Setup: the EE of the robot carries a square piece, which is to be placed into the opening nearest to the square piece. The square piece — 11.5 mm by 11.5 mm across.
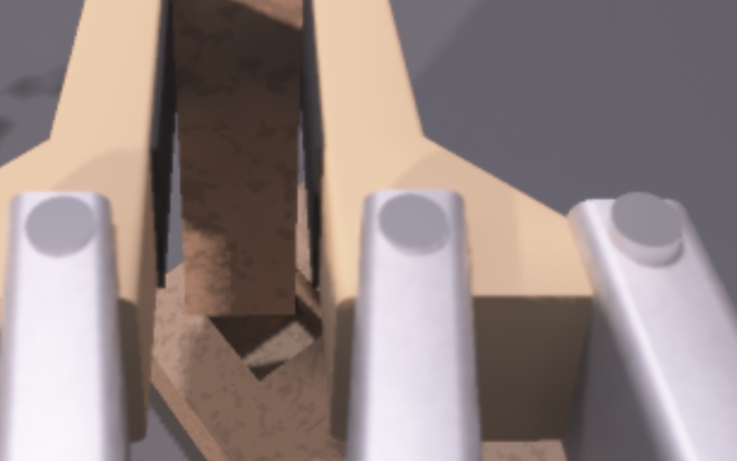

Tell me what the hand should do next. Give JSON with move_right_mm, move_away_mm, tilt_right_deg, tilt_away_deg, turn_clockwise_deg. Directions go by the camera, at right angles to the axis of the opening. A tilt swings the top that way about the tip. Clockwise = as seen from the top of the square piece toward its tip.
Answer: {"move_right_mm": 2.1, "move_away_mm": 0.4, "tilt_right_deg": -11, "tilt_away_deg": 3, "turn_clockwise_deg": -33}
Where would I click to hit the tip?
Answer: [240, 270]
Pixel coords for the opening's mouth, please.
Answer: [272, 315]
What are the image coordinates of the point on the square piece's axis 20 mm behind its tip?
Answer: [239, 138]
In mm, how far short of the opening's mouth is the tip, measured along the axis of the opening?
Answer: 9.3 mm
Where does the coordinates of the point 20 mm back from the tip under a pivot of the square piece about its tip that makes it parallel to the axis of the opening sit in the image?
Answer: [201, 140]
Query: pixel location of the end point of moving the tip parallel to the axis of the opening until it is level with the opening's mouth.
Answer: [256, 324]
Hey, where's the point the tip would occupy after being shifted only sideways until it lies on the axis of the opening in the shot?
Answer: [257, 261]
